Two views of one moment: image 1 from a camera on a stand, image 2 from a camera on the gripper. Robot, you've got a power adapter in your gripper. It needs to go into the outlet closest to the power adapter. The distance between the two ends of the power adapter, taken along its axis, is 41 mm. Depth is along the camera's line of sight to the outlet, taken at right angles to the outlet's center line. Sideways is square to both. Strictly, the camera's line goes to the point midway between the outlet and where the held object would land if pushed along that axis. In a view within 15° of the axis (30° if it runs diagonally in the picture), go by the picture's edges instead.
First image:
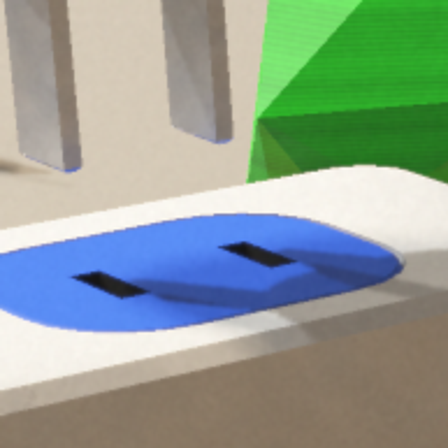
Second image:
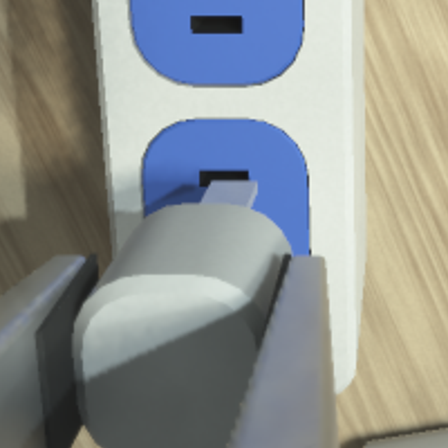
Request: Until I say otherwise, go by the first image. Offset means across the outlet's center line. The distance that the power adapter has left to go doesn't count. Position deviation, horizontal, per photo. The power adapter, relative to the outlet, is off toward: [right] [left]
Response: Left

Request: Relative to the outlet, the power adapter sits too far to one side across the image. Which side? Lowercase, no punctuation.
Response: left

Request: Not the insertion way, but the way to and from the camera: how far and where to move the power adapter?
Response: 1.6 mm closer to the camera

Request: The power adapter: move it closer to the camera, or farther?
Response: Closer

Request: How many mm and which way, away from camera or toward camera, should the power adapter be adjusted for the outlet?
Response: 1.6 mm toward the camera.
